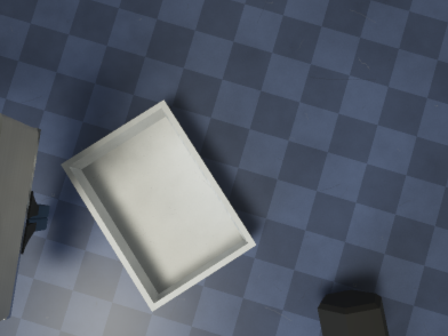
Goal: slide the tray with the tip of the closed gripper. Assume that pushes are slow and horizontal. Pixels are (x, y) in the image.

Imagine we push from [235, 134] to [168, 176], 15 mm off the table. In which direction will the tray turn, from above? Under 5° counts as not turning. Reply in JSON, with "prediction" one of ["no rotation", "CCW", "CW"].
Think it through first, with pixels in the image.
In the image, it goes mostly left.
The center of mass is at [161, 204].
The push's line passes above the center of mass.
Pushing left, above the center of mass, turns it counterclockwise.
Answer: {"prediction": "CCW"}
